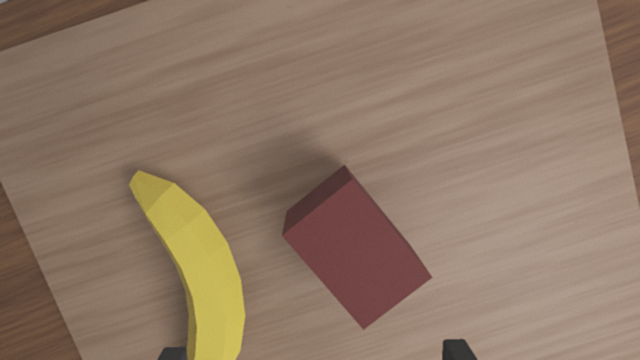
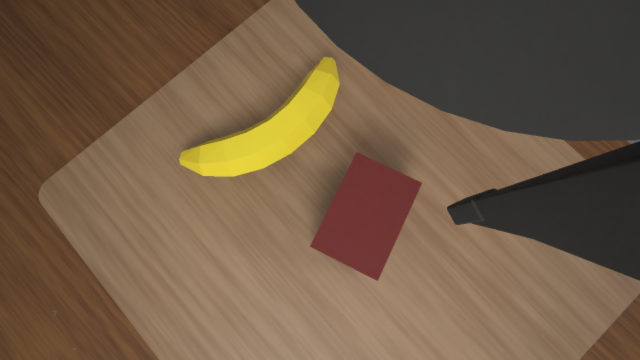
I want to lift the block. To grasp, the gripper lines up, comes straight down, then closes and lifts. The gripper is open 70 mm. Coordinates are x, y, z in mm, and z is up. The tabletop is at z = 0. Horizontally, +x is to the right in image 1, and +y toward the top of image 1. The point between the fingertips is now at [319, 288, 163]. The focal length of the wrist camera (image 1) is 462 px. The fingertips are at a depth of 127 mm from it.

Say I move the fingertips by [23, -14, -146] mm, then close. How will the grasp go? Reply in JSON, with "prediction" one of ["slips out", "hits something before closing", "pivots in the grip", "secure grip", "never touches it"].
{"prediction": "secure grip"}

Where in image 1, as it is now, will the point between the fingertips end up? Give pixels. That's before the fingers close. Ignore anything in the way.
[351, 241]
